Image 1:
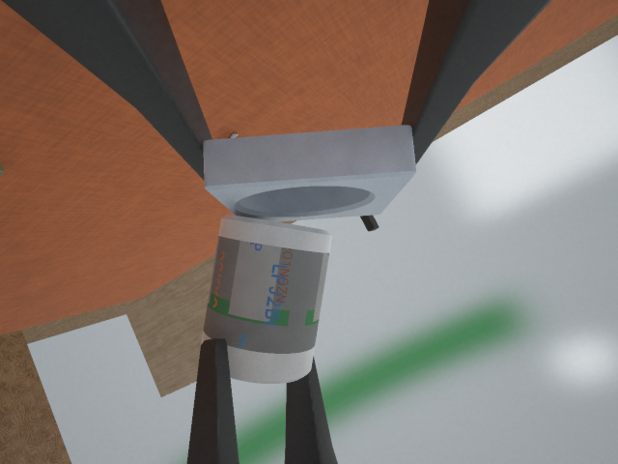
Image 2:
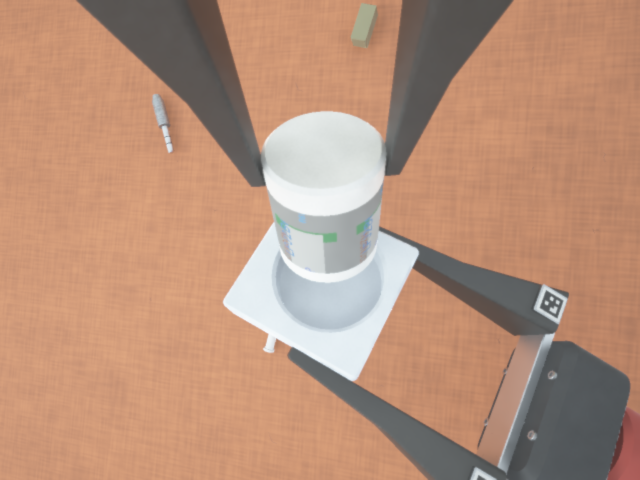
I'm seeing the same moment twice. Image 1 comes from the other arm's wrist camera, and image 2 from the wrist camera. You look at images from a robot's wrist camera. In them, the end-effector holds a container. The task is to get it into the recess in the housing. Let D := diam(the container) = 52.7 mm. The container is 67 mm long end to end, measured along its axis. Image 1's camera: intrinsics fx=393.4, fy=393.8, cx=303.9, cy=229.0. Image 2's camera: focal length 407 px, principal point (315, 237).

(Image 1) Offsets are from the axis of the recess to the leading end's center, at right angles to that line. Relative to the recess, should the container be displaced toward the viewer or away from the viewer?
Toward the viewer

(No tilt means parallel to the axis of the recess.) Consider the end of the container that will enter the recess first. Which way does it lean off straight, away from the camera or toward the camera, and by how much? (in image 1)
Toward the camera, 8.0°

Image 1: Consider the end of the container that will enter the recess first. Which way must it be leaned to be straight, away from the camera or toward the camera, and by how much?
Away from the camera, 8.0°

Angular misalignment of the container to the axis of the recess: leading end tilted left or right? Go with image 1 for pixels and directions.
right

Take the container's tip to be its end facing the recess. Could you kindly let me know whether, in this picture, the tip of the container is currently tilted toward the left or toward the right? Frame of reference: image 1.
The tip is tilted toward the right.

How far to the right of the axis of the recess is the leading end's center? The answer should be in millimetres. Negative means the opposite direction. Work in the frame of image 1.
-13.1
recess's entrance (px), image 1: (304, 204)
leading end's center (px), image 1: (277, 223)
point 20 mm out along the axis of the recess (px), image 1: (307, 247)
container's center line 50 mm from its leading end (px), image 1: (261, 327)
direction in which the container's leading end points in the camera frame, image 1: [0.16, -0.99, 0.01]
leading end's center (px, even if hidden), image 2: (328, 242)
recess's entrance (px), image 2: (329, 273)
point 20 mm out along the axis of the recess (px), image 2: (328, 261)
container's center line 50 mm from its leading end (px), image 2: (324, 176)
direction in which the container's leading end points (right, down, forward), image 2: [0.06, 0.61, 0.79]
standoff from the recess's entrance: 6.6 mm
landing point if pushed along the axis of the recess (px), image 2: (328, 247)
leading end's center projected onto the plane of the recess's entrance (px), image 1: (277, 209)
